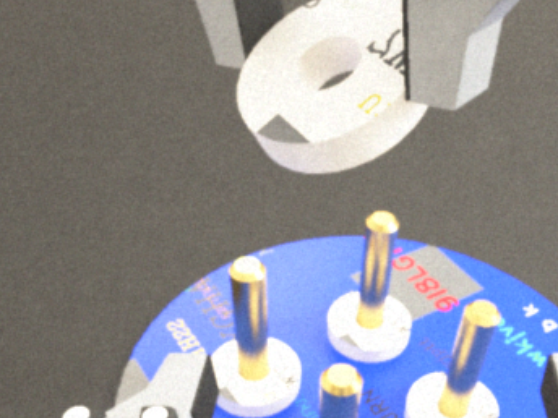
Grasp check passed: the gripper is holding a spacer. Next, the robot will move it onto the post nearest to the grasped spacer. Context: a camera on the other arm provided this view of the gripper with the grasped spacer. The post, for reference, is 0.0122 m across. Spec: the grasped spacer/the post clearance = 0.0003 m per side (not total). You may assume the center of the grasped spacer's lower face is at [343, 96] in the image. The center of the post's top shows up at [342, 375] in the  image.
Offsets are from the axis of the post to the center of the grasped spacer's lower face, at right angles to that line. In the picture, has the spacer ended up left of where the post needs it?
Yes
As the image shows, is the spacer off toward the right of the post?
No
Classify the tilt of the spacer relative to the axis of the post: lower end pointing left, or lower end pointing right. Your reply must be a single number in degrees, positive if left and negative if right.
-23
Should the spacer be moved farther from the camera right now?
Yes
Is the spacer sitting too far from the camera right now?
No
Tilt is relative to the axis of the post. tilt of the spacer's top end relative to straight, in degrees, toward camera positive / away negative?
+19°
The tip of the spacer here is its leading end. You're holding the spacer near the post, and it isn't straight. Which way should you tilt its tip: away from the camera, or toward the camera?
toward
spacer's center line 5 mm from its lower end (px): [333, 75]
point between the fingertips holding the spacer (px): [341, 74]
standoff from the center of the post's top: 82 mm
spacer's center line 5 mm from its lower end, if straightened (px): [345, 69]
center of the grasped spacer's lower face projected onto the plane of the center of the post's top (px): [325, 377]
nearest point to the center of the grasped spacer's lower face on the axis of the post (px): [368, 96]
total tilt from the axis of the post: 30 degrees
